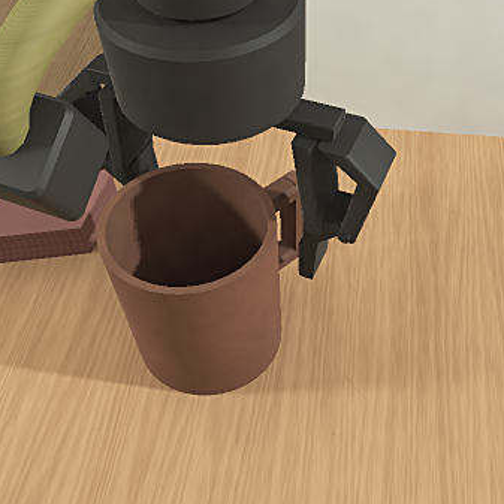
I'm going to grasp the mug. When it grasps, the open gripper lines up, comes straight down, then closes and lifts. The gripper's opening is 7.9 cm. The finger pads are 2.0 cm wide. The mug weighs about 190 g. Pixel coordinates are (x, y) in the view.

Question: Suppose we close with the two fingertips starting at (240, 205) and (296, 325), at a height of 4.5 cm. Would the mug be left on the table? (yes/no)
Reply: no
